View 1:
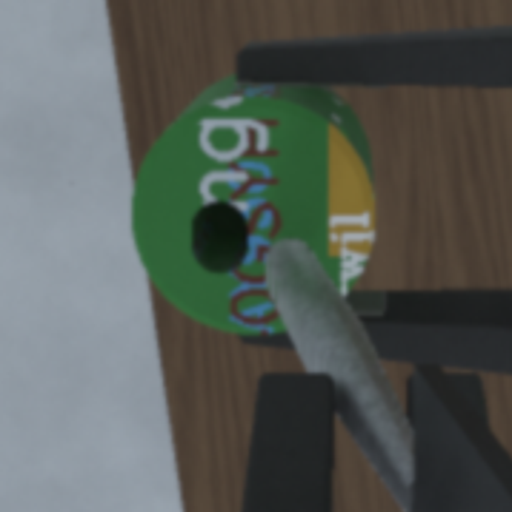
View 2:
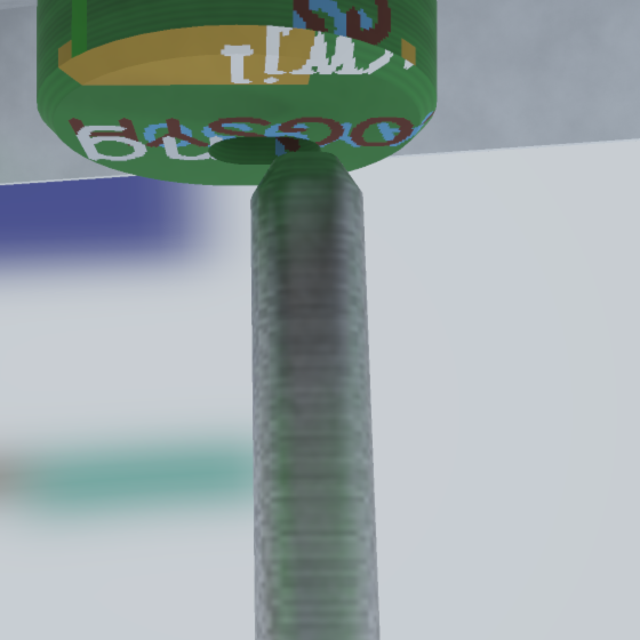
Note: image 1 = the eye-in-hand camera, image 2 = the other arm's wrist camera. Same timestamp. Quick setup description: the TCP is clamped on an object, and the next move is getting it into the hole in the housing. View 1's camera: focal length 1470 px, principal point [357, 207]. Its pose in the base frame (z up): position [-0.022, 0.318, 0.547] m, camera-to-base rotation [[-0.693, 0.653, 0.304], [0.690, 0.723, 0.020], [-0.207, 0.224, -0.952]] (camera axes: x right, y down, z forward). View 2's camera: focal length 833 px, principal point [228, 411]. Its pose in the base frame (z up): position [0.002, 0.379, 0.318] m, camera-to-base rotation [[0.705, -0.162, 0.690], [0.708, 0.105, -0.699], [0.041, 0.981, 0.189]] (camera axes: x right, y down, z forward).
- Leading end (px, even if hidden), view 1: [286, 265]
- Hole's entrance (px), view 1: [219, 237]
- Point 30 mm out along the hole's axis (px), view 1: [202, 277]
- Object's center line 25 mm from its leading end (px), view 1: [307, 301]
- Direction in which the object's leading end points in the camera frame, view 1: [-0.18, -0.19, 0.96]
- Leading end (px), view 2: [305, 163]
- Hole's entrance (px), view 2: [264, 151]
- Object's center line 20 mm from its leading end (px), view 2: [310, 350]
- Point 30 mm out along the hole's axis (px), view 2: [264, 405]
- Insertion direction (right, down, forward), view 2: [0.00, -1.00, 0.02]
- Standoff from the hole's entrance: 5.3 mm
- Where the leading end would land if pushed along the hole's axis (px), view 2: [305, 112]
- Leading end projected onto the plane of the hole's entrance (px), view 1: [288, 258]
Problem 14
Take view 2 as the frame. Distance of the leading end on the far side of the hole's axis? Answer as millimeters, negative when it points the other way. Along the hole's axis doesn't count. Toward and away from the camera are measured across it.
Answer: -11.8
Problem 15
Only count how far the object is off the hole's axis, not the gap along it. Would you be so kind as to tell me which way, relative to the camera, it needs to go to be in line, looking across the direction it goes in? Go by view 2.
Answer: Away from the camera
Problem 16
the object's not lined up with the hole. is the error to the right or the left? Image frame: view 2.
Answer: to the right
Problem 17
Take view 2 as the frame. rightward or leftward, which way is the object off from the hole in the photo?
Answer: rightward
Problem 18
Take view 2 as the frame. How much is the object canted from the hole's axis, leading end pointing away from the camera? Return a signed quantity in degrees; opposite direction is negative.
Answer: 10
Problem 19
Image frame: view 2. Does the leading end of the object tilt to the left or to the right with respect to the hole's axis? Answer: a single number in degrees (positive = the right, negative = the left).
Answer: -1
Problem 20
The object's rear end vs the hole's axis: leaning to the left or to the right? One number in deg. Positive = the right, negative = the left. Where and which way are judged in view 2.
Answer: 1
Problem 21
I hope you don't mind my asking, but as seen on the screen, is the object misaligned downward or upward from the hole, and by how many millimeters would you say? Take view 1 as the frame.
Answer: Downward, 3.9 mm
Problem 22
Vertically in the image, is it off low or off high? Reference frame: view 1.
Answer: Low
